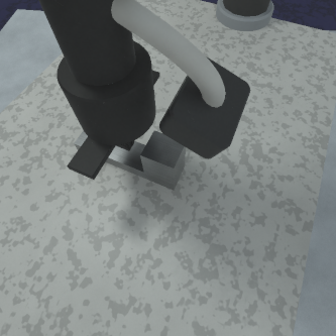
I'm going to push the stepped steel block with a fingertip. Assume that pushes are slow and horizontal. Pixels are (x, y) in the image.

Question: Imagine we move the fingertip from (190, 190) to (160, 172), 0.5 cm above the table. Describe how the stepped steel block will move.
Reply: It slides along with almost no turn.

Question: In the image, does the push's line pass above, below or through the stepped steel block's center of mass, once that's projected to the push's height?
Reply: Through it
